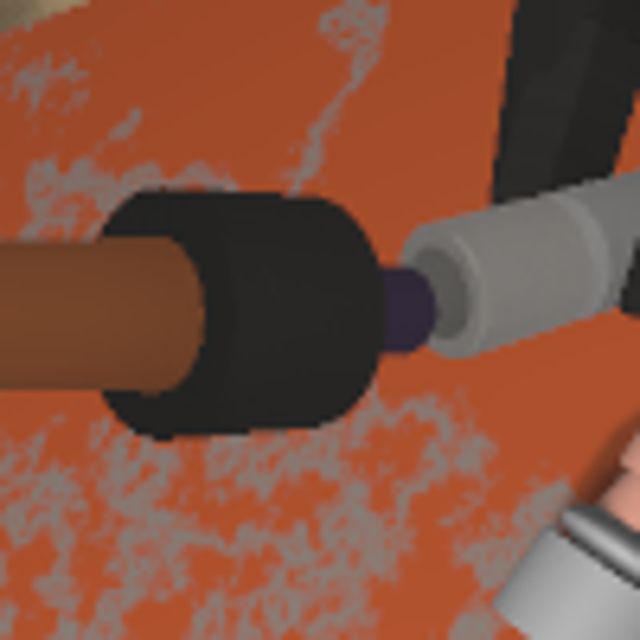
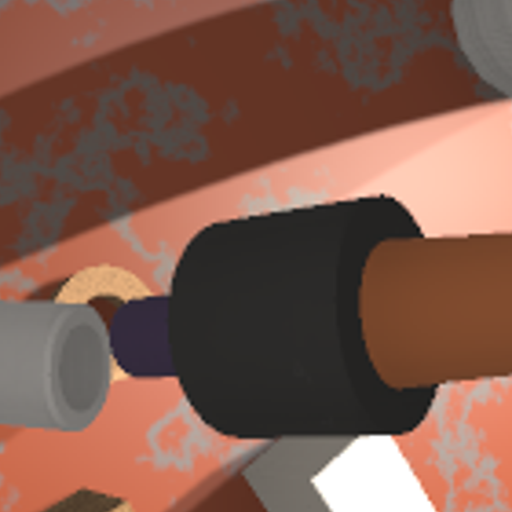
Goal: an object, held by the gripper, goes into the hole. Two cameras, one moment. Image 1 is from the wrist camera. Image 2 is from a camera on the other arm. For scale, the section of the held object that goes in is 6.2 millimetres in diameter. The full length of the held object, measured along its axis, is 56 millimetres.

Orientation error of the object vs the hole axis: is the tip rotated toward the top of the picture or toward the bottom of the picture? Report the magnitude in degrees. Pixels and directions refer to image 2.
down, 6 degrees
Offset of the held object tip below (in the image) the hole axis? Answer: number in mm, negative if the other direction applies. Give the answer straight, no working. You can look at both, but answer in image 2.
-2
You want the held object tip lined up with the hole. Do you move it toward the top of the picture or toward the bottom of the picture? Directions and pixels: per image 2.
down
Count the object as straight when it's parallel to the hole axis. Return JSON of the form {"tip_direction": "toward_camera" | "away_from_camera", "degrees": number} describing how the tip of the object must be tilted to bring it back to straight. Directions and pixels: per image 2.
{"tip_direction": "toward_camera", "degrees": 15}
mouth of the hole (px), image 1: (438, 293)
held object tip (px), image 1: (406, 310)
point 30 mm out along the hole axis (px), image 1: (73, 398)
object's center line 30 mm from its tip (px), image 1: (46, 315)
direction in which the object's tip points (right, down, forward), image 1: [0.64, 0.01, 0.77]
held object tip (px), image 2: (135, 338)
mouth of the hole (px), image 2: (82, 367)
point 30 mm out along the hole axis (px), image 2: (462, 390)
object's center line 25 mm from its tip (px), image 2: (437, 310)
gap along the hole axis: 5 mm
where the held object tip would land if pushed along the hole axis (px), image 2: (80, 336)
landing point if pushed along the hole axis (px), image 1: (460, 294)
